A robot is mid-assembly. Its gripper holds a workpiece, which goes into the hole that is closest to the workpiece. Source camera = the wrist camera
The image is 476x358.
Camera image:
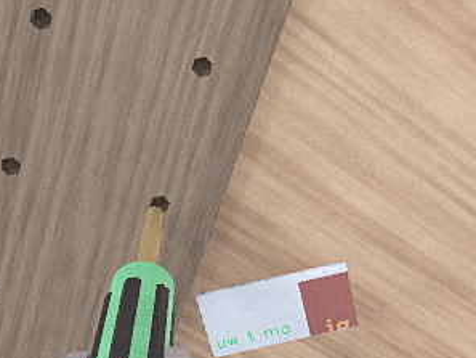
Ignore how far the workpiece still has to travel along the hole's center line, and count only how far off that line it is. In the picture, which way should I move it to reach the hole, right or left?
right

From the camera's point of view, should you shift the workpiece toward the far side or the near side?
The near side

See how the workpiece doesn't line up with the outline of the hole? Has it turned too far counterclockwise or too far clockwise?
counterclockwise
